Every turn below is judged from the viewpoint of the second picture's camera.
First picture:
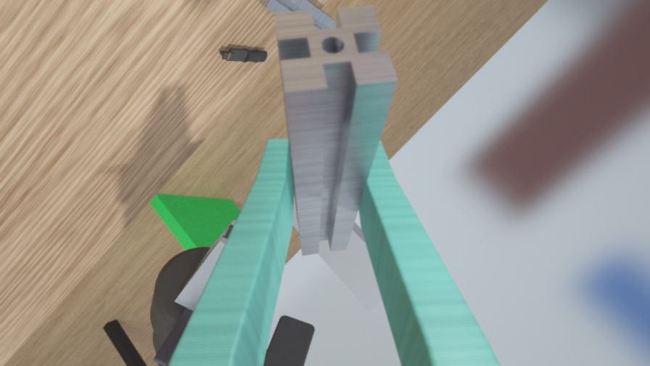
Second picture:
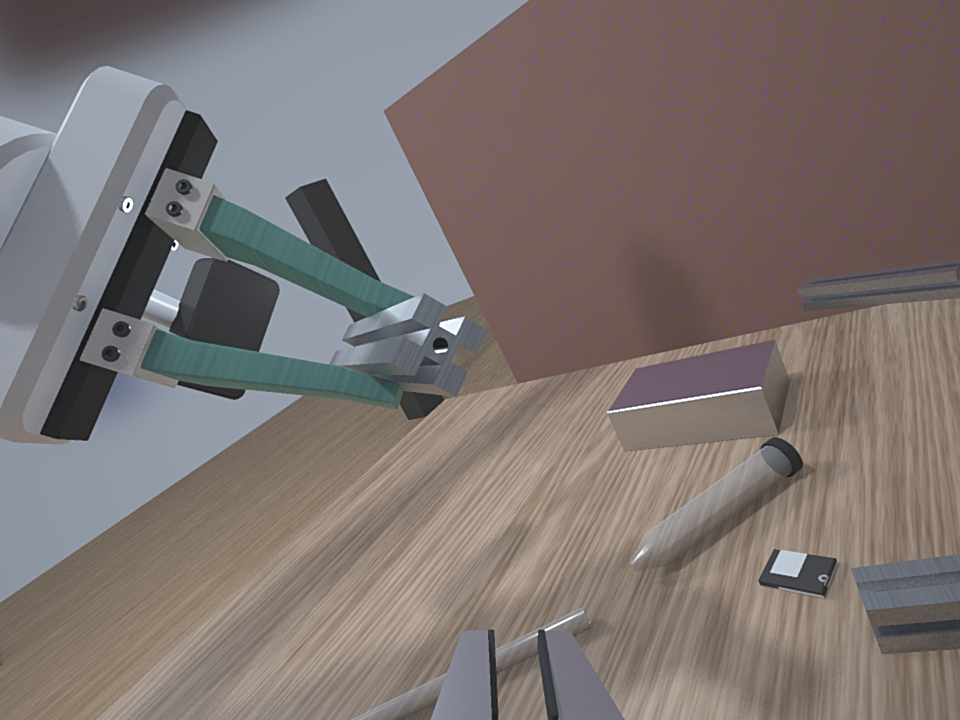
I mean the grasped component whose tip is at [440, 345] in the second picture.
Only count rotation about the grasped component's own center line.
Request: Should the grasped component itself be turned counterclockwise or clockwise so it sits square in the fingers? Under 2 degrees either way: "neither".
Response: counterclockwise
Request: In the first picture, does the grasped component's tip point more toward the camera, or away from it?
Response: away
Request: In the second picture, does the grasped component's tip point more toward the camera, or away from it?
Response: toward
